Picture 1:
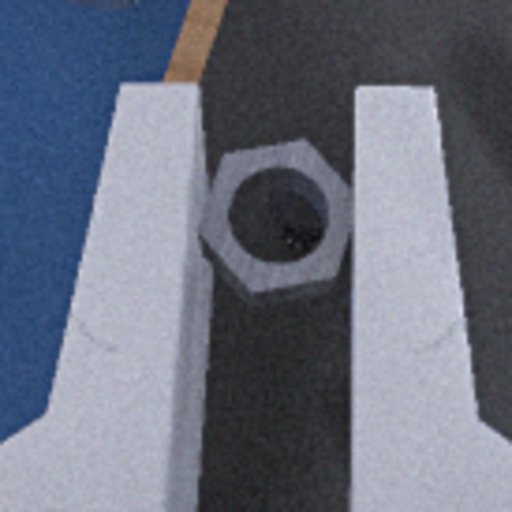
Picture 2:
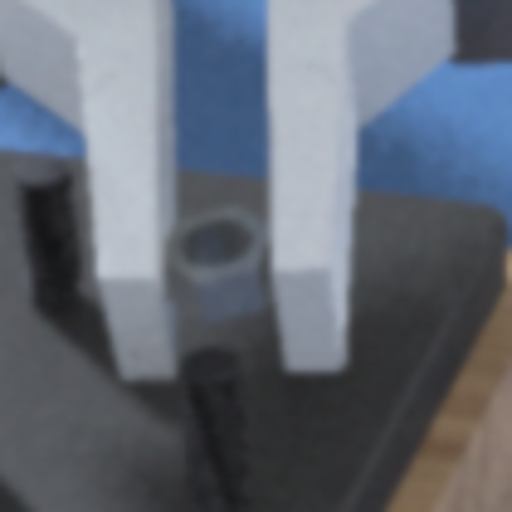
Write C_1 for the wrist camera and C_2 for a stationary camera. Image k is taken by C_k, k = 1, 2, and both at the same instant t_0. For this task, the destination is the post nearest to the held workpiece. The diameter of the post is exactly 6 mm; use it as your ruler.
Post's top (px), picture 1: [305, 190]
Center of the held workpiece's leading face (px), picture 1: [275, 234]
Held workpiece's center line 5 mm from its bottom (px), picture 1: [279, 215]
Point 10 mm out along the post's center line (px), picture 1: [302, 170]
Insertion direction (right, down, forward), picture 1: [0.00, 0.14, 0.99]
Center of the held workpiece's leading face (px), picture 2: [225, 286]
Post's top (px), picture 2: [208, 362]
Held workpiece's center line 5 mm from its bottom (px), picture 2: [216, 244]
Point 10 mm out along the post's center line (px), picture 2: [200, 270]
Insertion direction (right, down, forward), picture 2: [0.08, 0.80, 0.59]
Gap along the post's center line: 6 mm
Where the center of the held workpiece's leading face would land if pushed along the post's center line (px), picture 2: [229, 339]
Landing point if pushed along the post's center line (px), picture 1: [278, 243]
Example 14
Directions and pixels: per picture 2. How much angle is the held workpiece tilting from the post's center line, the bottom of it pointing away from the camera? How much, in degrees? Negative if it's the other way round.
7.7
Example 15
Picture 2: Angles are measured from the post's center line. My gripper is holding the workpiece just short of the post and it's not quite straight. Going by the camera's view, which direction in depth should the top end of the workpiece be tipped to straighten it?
Away from the camera
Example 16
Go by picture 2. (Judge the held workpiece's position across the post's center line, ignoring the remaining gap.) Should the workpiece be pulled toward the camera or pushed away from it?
pulled
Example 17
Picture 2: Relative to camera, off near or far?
Far
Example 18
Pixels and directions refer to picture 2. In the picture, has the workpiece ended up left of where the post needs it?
No
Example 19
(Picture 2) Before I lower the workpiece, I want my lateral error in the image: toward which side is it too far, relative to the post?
The right.
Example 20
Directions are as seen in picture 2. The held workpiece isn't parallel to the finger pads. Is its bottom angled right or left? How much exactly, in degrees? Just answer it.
Right, 4.3°
